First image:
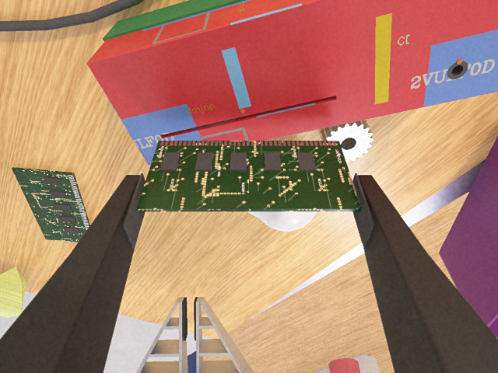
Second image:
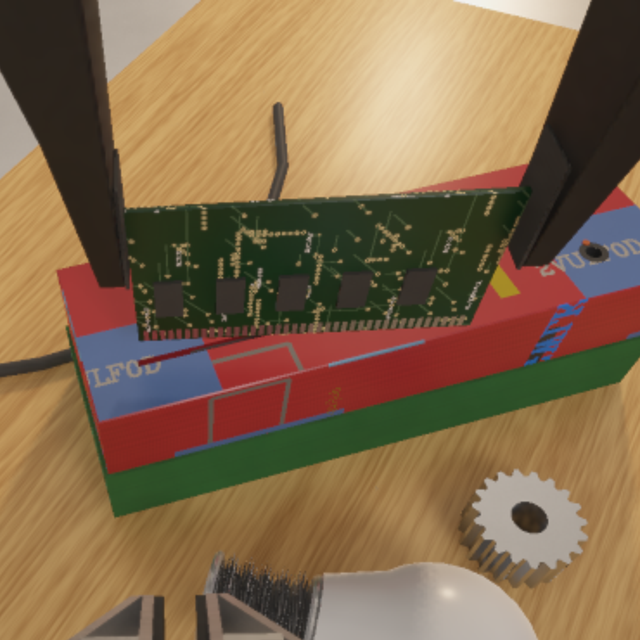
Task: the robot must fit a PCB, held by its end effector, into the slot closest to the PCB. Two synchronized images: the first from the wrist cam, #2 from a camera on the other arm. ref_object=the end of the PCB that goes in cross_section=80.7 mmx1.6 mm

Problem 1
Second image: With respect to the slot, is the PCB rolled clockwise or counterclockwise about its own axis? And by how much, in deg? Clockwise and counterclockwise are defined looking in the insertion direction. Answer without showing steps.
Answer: Clockwise, 14°
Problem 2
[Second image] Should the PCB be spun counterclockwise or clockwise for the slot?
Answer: Counterclockwise
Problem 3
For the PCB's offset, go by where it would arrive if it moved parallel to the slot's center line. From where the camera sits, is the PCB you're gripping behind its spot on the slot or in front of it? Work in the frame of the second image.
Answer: In front
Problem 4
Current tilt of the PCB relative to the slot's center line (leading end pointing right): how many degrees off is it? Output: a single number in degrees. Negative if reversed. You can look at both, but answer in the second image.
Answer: 0
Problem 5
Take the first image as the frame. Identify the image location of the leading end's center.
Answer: (249, 141)
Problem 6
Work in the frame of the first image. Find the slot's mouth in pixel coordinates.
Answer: (244, 118)
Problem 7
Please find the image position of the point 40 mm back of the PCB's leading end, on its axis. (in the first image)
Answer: (249, 208)
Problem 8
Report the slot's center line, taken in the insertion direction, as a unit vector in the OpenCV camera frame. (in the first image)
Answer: [-0.01, -0.69, 0.72]
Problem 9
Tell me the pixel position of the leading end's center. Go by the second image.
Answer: (302, 331)
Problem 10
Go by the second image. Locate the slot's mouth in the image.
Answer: (288, 326)
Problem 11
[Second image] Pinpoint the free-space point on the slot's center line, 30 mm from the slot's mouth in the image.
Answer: (302, 239)
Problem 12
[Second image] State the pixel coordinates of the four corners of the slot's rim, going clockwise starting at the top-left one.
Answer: (142, 359), (425, 290), (428, 295), (144, 365)
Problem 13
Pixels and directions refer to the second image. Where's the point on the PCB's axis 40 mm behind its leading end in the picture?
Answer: (325, 203)
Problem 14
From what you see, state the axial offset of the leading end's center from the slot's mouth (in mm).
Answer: 7.2 mm
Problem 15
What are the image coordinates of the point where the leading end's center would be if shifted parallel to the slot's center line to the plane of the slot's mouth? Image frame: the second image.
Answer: (299, 350)
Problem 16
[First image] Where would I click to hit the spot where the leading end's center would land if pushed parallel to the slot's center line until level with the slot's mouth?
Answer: (248, 132)
